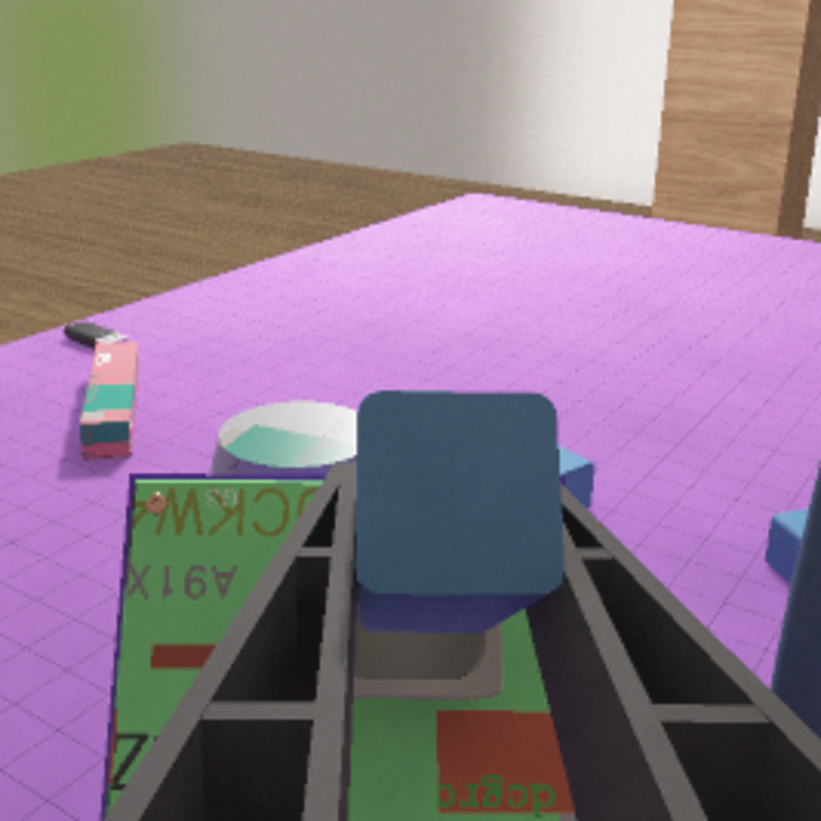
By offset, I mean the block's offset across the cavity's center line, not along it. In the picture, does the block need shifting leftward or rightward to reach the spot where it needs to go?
It needs shifting leftward.

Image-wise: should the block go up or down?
Down
